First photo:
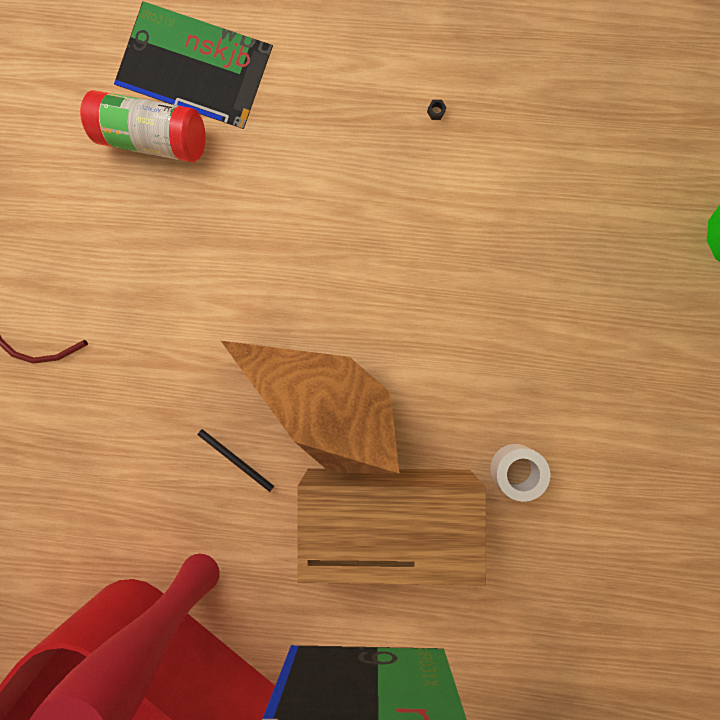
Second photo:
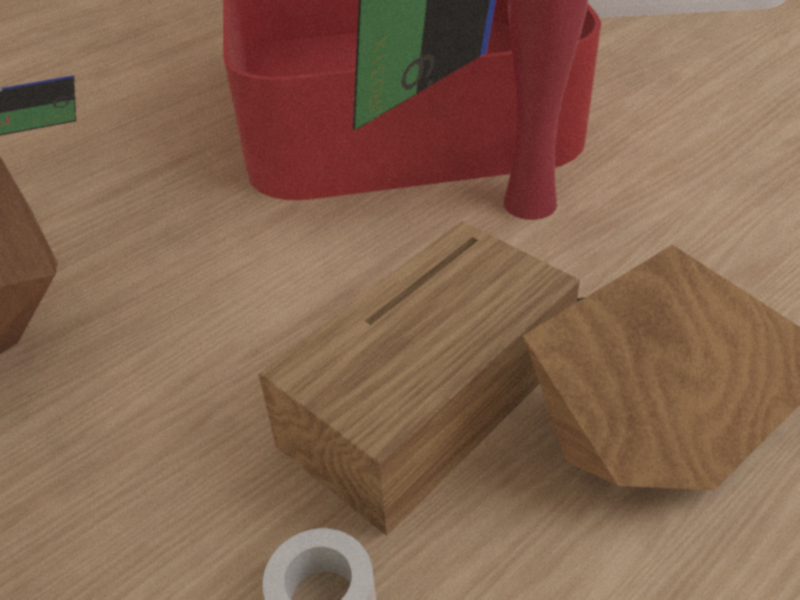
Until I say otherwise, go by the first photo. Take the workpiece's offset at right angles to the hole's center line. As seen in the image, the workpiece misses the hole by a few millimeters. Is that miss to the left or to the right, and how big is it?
To the right, 4 mm
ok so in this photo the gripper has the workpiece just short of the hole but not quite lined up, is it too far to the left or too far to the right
too far to the right
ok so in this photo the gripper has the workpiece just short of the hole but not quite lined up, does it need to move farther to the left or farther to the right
farther to the left
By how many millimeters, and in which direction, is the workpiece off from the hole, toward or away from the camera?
5 mm toward the camera
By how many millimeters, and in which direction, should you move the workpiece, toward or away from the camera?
5 mm away from the camera
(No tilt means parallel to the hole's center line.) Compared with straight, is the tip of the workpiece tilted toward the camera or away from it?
The tip is tilted 9° away from the camera.
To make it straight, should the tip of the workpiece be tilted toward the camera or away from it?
The tip should be tilted 9° toward the camera.
